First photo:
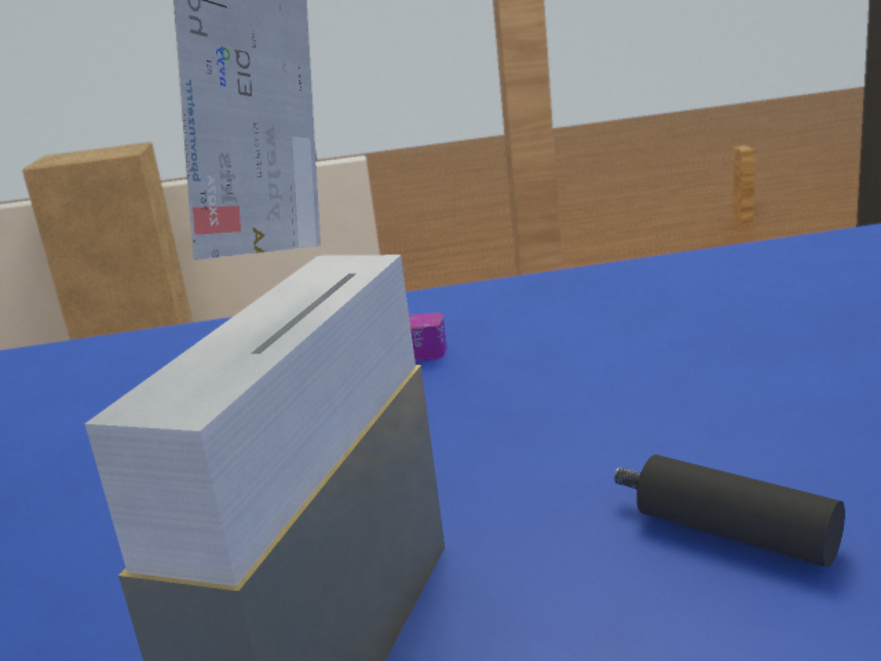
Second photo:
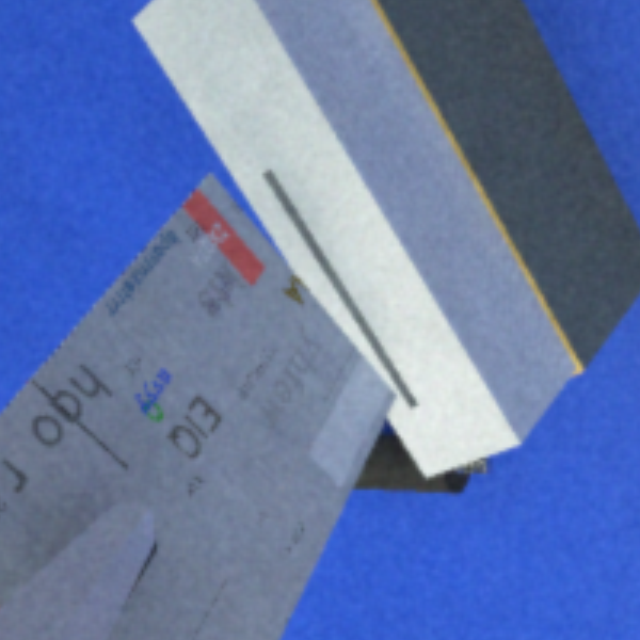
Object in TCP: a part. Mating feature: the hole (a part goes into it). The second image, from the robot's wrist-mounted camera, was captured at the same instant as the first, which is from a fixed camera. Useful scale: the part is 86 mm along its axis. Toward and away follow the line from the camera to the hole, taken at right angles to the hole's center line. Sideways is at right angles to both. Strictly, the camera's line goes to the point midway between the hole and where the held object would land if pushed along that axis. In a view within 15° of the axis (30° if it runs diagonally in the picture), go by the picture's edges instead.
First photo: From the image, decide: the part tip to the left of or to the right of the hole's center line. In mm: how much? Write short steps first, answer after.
Tip at (264, 252), hole at (309, 309)
Gap along the axis ≈ 16.6 mm
Pushed straight in, it lands at (276, 315)
Its miss has a component of 33.9 px left
Scale that way ≈ 4.03 px/mm
Offset = 33.9 / 4.03 = 8.4 mm
Answer: 8.4 mm left

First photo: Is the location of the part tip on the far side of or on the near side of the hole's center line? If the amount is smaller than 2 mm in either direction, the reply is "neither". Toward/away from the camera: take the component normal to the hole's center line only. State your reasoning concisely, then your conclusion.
The first photo: tip at (264, 252), hole at (309, 309)
The second photo: tip at (310, 292), hole at (343, 294)
Let g be the gap along the axis, d the offset away from the first photo's camera, and s the offset to the right in the first photo
s ≈ -8.4 mm
In the first photo it looks 15.5 mm out along the axis: 0.95 g + 0.32 d + 0.01 s = 15.5
In the second photo it looks -3.9 mm across the axis (down is positive): 0.91 d + 0.41 s = -3.9
Solving: g = 16.6 mm, d = -0.5 mm
Answer: neither

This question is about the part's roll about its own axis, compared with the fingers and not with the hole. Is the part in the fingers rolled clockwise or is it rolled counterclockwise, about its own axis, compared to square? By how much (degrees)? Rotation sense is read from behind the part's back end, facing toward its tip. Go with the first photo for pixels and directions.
32° counterclockwise

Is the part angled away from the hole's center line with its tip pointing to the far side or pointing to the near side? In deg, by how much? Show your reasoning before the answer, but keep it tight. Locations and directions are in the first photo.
If it were straight, the part would be seen about 75° from end-on
It's seen about 88° from end-on
Its back end leans 88 - 75 = 13° to the far side, so its tip points to the near side
Answer: 13° to the near side

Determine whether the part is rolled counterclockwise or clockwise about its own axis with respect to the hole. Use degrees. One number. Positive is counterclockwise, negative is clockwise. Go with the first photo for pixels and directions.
-3
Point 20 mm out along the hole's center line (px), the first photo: (296, 232)
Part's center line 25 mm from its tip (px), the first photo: (257, 147)
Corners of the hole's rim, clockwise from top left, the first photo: (250, 353), (349, 273), (357, 273), (260, 353)
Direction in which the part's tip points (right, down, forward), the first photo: [0.04, 0.99, 0.14]
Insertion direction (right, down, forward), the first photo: [0.11, 0.92, 0.36]
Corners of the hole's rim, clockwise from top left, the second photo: (262, 174), (270, 168), (419, 405), (410, 409)
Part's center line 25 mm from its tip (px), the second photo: (255, 378)
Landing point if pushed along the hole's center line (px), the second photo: (354, 260)
